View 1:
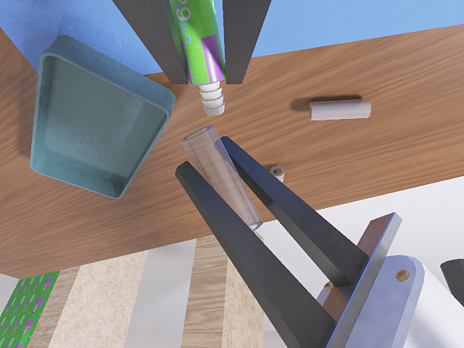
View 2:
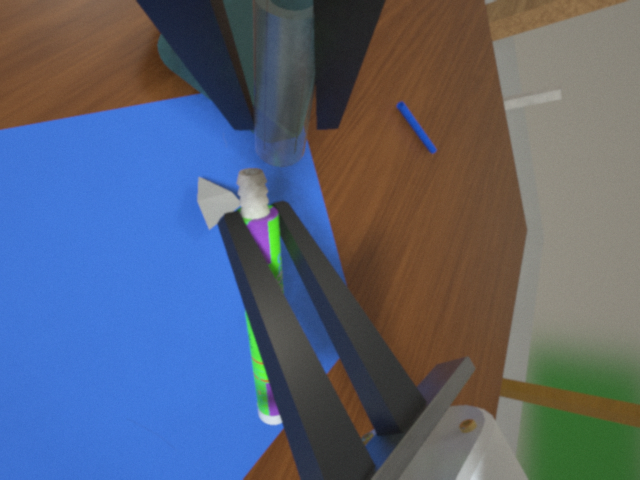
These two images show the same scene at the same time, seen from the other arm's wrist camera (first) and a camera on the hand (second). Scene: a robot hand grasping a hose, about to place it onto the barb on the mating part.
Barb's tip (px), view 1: (215, 112)
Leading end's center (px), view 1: (197, 133)
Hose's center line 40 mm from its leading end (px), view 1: (240, 217)
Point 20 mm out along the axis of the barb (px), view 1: (224, 153)
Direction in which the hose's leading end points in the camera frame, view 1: [-0.46, -0.89, -0.02]
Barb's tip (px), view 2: (250, 171)
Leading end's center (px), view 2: (280, 147)
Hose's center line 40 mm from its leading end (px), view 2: (289, 24)
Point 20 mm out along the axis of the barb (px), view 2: (243, 103)
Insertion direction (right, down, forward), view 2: [0.01, 0.87, 0.48]
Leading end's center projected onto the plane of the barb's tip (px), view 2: (281, 167)
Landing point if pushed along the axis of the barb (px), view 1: (193, 119)
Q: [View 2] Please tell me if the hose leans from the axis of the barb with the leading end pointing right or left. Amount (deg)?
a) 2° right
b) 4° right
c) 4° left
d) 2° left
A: c
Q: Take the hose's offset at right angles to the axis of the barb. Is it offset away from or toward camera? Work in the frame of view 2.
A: Away
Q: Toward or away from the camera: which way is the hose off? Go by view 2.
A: Away from the camera
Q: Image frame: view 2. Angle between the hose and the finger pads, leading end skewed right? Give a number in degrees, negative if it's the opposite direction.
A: -8
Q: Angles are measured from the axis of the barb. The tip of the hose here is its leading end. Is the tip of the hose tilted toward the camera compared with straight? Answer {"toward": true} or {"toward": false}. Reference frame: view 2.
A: {"toward": false}
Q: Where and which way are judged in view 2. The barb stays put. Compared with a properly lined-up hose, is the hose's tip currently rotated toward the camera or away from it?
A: The tip is rotated 35° away from the camera.
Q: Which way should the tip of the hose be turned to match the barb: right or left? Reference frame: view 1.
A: Right
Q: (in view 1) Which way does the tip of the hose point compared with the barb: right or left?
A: Left
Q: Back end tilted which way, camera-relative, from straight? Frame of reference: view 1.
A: Toward the camera.
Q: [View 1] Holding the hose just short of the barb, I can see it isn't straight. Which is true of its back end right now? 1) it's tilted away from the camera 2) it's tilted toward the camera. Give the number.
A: 2
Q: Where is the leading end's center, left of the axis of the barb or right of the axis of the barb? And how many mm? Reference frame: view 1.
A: Left, 9 mm
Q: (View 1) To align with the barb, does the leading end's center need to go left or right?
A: Right
